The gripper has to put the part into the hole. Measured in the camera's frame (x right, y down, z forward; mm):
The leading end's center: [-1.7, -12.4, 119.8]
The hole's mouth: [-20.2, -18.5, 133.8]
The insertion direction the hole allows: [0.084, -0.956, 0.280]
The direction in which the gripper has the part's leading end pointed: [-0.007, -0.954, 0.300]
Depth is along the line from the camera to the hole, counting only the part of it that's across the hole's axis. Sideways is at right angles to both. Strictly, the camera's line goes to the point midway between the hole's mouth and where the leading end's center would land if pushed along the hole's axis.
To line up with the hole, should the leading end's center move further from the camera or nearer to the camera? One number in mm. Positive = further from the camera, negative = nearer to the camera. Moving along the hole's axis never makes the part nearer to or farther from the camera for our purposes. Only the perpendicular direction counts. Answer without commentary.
14

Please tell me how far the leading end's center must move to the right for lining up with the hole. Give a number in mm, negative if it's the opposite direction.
-18

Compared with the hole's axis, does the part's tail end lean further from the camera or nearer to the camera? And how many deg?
2° nearer

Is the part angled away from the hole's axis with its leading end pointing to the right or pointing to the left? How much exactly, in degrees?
5° left
